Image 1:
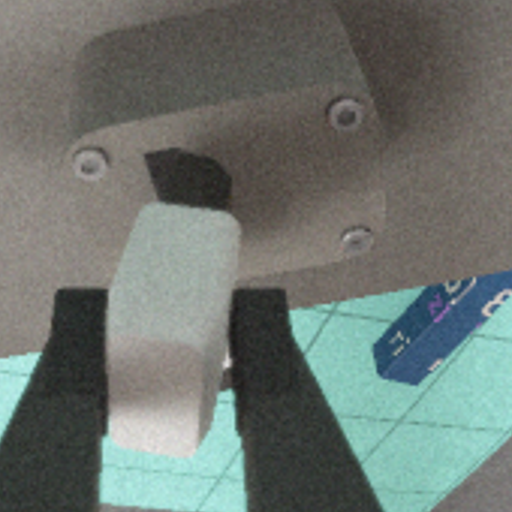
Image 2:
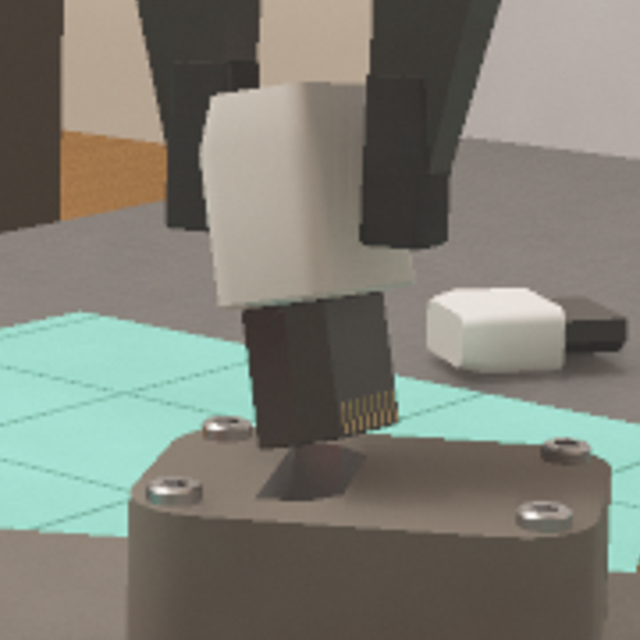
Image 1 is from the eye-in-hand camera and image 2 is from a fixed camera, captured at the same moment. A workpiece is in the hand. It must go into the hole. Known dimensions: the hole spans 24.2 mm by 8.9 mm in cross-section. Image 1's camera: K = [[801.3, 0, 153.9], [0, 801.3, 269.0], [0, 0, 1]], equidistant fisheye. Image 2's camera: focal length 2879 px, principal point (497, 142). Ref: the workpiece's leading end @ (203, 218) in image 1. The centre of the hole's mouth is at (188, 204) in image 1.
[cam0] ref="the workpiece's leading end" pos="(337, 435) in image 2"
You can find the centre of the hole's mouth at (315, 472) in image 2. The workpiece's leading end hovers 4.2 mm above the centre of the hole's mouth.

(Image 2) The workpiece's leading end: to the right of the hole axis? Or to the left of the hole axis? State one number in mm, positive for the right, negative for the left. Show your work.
Leading end at (337, 435), hole at (315, 472)
Gap along the axis ≈ 4.2 mm
Pushed straight in, it lands at (336, 472)
Its miss has a component of 21.3 px to the right
Scale that way ≈ 9.1 px/mm
Offset = 21.3 / 9.1 = 2.3 mm
=> 2.3

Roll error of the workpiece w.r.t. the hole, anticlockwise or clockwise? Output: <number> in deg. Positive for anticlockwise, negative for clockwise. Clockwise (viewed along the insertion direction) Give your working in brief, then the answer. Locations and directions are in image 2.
Across its leading end, its midline runs from (304, 439) to (371, 431)
Matched to the hole, that would run from (301, 440) to (374, 430)
So it's rolled about 14° clockwise
=> -14

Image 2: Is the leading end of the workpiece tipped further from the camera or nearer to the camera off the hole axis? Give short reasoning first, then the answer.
If it were straight, the workpiece would be seen about 75° from end-on
It's seen about 87° from end-on
Its rear end leans 87 - 75 = 12° further from the camera, so its leading end points nearer to the camera
=> nearer

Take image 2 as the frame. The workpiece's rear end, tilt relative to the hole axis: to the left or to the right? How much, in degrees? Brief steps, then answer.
Leading end at (337, 435)
30 mm back along its center line: (302, 164)
If it were straight, that would be at (346, 166)
The difference has a component of 43.6 px to the left
At about 9.17 px/mm, that's 43.6 / 9.17 = 4.8 mm
Its rear end leans asin(4.8 / 30) = 9° that way, so its leading end points to the right
=> 9° left
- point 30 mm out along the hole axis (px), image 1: (198, 353)
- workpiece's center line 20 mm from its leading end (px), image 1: (180, 302)
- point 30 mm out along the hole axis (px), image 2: (323, 203)
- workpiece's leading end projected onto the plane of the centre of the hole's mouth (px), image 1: (201, 200)
